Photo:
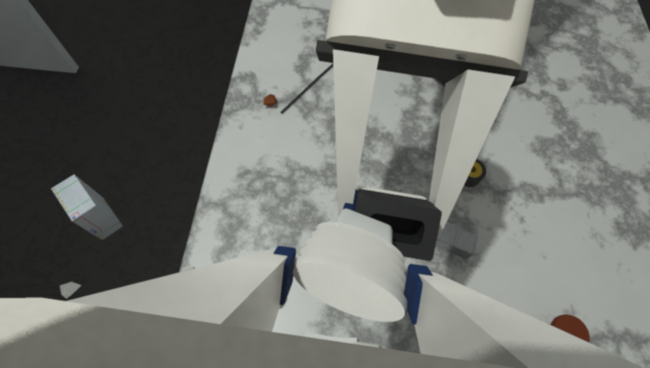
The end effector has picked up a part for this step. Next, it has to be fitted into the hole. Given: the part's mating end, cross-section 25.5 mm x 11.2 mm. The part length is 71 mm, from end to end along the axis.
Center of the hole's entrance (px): (396, 229)
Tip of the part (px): (363, 226)
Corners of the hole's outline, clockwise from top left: (370, 212), (426, 221), (421, 246), (366, 236)
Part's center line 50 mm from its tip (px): (354, 265)
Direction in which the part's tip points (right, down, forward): [0.17, -0.15, 0.97]
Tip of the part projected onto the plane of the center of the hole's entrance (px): (363, 225)
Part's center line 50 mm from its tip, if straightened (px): (370, 261)
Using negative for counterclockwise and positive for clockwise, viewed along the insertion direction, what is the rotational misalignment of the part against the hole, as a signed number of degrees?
+11°
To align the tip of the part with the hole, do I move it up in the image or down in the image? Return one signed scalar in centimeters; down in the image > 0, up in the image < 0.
0.2
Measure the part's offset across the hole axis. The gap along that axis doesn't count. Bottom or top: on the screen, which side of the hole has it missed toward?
top
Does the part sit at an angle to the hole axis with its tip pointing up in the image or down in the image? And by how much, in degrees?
Up, 2 deg
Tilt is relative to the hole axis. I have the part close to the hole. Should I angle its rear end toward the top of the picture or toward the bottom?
Top
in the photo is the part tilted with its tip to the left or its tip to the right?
right
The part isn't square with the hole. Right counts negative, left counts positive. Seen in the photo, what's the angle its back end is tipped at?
6°
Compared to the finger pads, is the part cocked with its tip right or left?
Right
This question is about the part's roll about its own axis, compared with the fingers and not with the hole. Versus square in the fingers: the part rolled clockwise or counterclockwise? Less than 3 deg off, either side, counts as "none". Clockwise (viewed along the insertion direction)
Clockwise
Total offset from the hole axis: 1.6 cm
